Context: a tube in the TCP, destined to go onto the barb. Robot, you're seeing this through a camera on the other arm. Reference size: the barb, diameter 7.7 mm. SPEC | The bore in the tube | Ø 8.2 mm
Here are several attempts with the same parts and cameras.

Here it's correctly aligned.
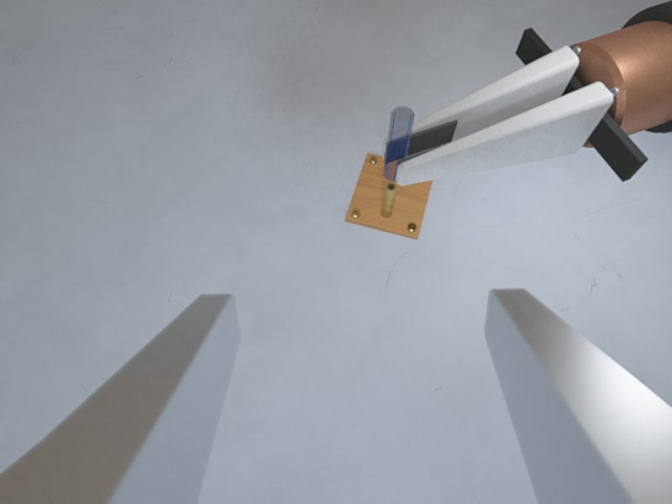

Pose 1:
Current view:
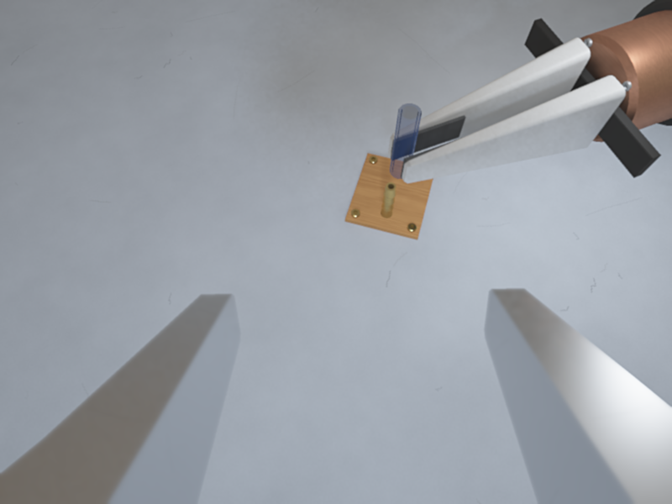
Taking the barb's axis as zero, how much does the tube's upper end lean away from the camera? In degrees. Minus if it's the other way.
-1.8

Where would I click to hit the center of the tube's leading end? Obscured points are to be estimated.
(399, 171)

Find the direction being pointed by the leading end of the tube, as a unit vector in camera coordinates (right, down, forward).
[0.02, 0.43, 0.90]

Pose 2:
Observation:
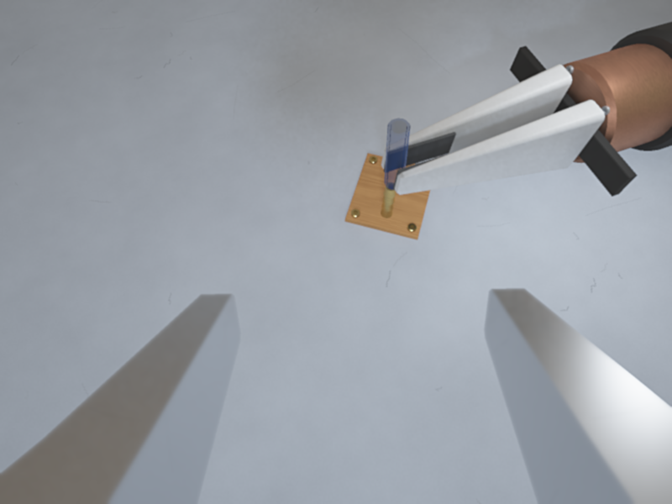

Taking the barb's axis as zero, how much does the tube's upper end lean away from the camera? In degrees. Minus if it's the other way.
-1.5

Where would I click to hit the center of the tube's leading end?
(393, 182)

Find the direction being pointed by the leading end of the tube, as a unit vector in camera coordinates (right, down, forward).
[0.06, 0.44, 0.90]

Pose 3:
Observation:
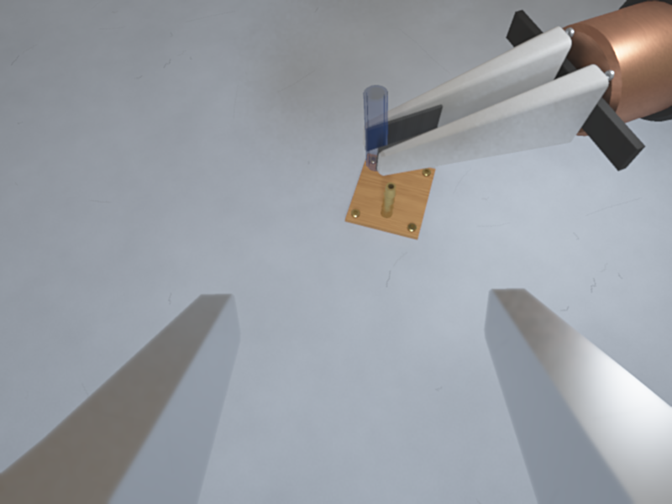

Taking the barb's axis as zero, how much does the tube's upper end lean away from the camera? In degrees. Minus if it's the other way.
2.8

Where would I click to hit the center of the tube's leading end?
(376, 163)

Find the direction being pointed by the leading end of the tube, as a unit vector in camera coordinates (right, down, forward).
[0.08, 0.51, 0.86]

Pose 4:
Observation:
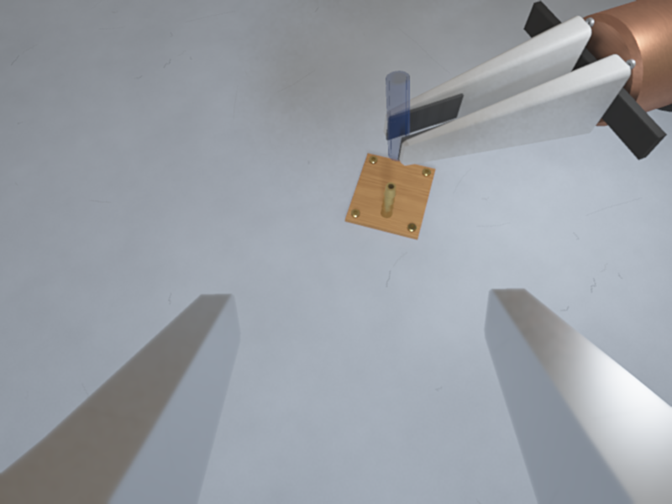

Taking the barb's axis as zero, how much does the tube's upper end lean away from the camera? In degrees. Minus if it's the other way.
6.5

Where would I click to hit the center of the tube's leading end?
(398, 154)

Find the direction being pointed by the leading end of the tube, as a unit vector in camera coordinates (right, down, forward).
[0.12, 0.57, 0.82]

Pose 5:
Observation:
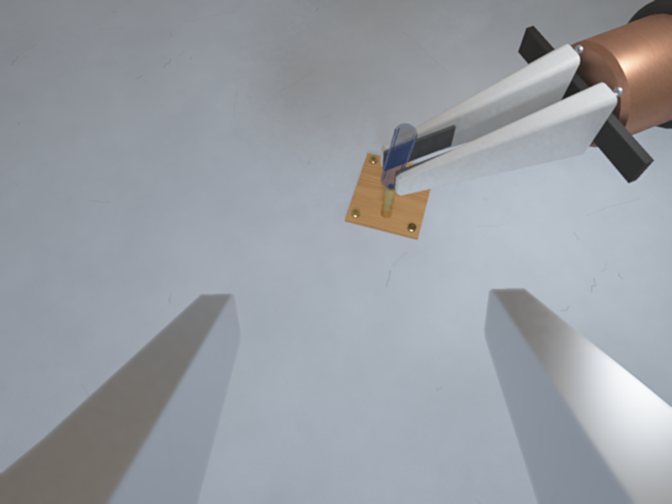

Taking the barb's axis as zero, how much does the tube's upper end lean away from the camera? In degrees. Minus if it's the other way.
-7.0

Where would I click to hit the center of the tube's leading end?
(390, 180)

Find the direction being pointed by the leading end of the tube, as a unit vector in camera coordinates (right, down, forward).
[-0.05, 0.33, 0.94]

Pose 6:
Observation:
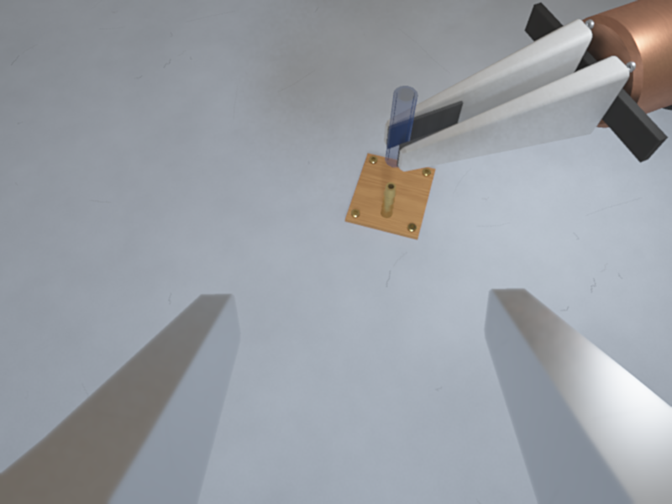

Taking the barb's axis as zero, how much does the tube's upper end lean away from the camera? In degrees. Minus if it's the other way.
0.0

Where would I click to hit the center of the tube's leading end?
(395, 159)

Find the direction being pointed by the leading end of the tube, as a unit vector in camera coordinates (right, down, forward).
[0.01, 0.46, 0.89]
